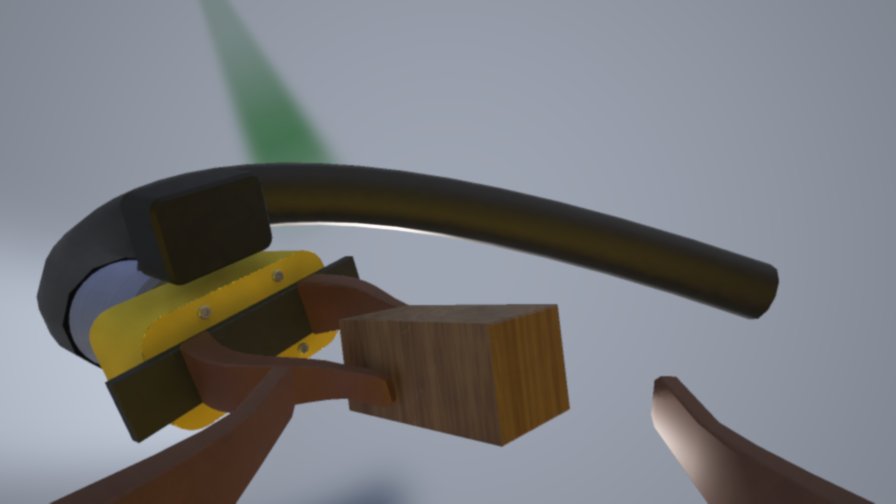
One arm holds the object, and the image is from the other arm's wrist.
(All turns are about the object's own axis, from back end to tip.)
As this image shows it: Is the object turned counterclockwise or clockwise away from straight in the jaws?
Clockwise
